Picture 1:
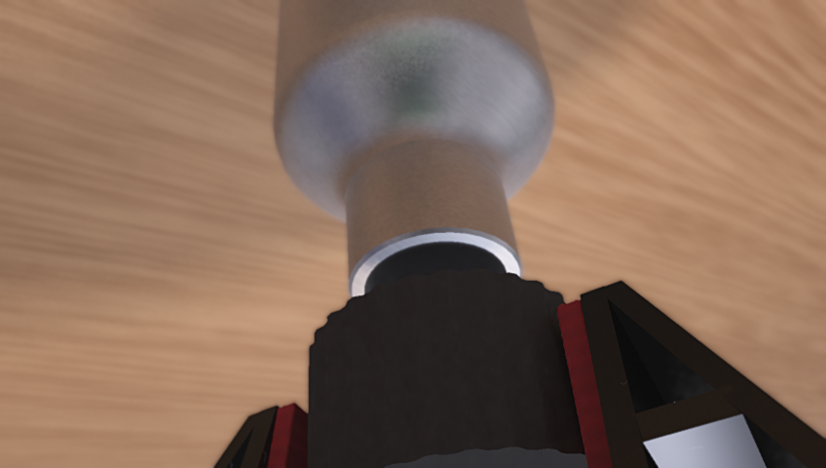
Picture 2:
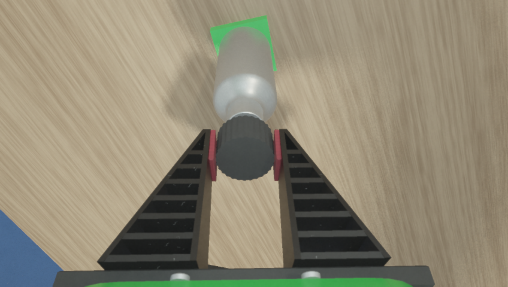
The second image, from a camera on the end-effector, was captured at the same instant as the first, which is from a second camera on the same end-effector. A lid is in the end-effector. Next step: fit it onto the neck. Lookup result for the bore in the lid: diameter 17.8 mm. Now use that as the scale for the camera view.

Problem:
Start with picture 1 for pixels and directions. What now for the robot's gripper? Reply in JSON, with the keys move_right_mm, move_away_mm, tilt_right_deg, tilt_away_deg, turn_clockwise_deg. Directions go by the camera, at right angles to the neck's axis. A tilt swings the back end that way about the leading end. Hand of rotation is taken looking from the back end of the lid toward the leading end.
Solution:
{"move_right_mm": 0.0, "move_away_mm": 0.3, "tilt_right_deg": 0, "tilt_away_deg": 0, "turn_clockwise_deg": 0}
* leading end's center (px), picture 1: [445, 351]
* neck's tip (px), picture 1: [436, 287]
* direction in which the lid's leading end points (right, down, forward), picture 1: [-0.09, -0.76, 0.64]
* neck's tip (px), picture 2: [245, 127]
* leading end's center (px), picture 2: [245, 138]
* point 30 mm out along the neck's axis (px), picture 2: [245, 176]
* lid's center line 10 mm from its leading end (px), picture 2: [245, 153]
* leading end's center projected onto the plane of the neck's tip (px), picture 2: [245, 128]
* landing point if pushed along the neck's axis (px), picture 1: [436, 285]
